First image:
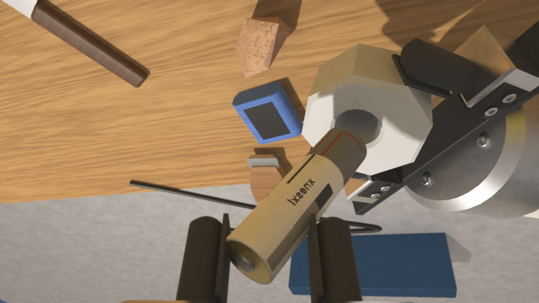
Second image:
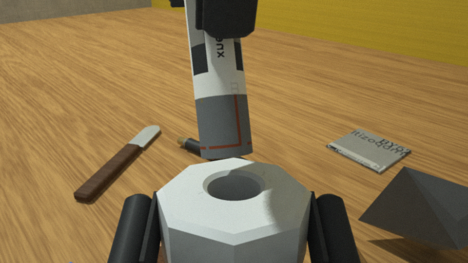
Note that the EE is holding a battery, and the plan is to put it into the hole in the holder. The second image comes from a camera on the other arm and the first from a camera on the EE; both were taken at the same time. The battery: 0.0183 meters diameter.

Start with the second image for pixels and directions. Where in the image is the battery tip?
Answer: (227, 155)
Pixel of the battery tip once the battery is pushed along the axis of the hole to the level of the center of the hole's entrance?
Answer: (227, 180)
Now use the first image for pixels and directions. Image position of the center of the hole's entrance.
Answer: (356, 130)
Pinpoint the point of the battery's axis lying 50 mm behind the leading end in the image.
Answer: (275, 228)
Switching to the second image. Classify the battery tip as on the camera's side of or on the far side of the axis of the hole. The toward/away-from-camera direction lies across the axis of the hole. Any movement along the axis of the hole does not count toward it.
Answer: far side
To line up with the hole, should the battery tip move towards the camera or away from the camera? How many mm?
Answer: towards, 2.4 mm
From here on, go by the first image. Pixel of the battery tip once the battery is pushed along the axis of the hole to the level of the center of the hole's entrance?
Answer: (348, 130)
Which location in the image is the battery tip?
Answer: (345, 145)
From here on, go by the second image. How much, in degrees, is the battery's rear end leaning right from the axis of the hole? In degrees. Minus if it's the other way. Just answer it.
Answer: -5.8
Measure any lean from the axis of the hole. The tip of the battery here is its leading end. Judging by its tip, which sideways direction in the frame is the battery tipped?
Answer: Right
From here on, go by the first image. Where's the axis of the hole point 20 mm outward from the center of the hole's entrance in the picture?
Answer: (351, 163)
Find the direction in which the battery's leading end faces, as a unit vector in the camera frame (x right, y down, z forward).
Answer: [0.58, -0.53, 0.62]
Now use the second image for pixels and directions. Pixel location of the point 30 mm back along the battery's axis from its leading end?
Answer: (218, 70)
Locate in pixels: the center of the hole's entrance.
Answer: (233, 183)
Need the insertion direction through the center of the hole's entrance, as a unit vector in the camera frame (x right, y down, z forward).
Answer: [0.00, 0.94, 0.34]
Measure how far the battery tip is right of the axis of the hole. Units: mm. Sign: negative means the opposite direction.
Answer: -2.3
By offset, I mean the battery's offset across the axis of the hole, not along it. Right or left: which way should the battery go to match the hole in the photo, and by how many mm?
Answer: Right, 2.3 mm
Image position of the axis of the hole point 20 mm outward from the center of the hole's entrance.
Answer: (233, 130)
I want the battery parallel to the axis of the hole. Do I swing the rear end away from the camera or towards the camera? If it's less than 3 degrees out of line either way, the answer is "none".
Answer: towards
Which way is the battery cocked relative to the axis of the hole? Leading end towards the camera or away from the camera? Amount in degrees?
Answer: towards, 18.6 degrees
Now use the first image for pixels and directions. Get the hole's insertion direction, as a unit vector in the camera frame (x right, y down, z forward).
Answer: [0.27, -0.67, 0.69]
